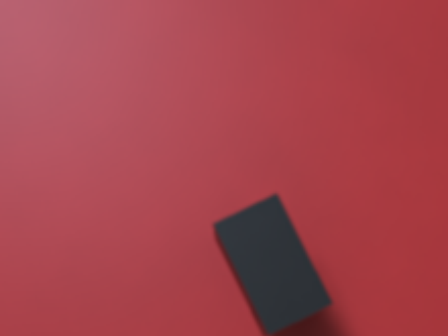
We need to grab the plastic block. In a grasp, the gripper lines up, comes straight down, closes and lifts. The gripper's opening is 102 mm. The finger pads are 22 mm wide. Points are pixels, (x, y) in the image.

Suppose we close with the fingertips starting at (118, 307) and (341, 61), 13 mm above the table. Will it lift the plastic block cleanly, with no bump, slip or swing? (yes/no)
no
